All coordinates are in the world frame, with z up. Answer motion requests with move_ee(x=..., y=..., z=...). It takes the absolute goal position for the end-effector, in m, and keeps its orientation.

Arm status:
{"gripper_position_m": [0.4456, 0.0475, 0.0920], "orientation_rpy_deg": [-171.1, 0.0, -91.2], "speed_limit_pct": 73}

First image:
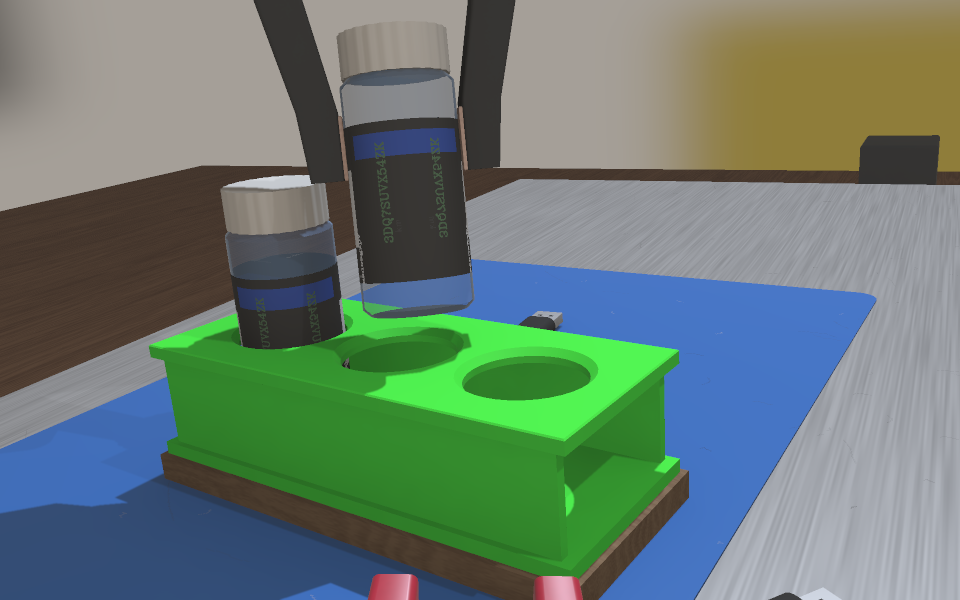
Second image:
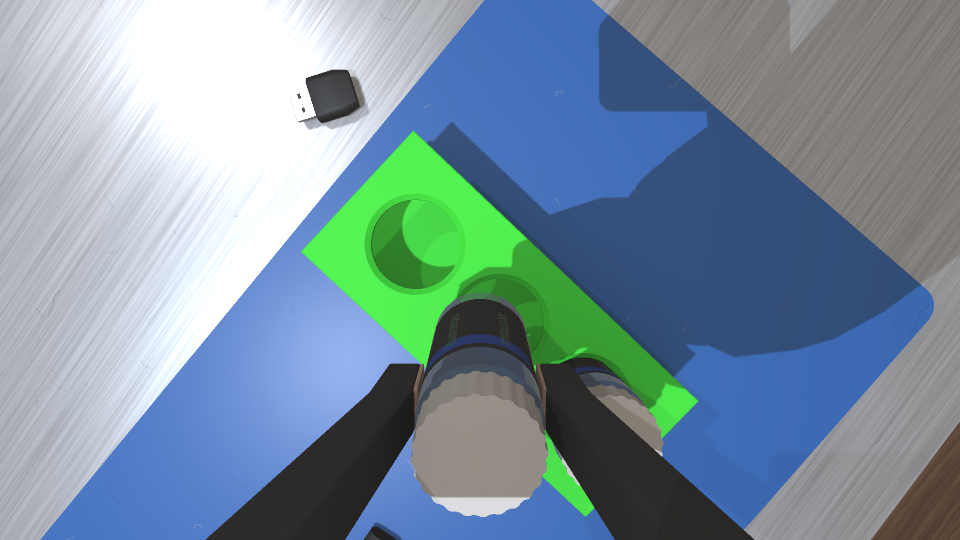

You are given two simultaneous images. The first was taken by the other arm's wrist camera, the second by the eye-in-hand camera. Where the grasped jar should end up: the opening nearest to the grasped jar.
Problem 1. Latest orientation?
[-171.1, 0.0, -91.2]
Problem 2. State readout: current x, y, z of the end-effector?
[0.4456, 0.0475, 0.0920]
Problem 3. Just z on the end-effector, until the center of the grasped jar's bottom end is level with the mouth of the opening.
move_ee(x=0.4456, y=0.0475, z=0.0825)
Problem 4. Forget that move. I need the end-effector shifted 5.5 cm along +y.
move_ee(x=0.4456, y=0.1025, z=0.0920)
